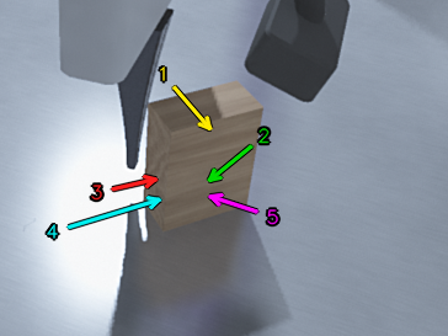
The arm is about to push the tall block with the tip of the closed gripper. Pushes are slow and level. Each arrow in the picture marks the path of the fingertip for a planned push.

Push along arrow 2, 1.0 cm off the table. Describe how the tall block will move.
It slides along with almost no turn.
